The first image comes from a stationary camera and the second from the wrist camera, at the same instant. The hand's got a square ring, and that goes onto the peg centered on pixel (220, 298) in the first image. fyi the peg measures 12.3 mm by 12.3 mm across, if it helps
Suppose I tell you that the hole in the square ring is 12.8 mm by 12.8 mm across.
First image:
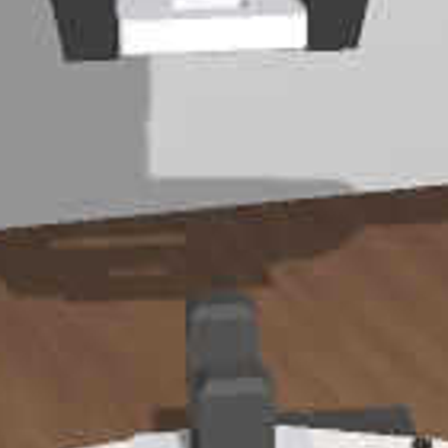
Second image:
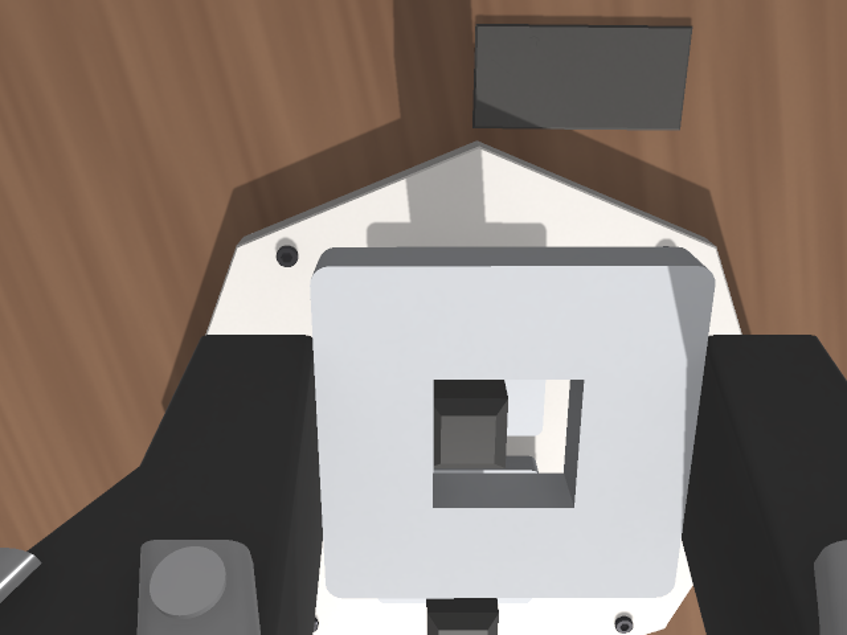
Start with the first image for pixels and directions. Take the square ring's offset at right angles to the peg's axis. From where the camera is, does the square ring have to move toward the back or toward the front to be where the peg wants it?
front
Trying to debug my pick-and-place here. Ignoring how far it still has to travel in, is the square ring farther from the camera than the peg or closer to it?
Farther
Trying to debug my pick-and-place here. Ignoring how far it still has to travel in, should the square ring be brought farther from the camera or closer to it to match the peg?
Closer
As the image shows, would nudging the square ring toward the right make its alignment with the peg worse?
No
